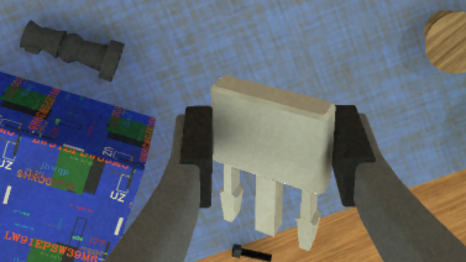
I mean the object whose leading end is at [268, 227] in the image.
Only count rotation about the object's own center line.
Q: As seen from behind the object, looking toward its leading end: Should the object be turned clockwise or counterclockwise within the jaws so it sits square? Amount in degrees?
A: 27° counterclockwise
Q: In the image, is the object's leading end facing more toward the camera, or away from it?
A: Away
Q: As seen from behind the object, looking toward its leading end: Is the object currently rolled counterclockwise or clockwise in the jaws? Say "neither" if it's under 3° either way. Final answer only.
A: Clockwise
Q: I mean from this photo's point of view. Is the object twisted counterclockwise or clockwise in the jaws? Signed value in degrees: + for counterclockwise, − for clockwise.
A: -27
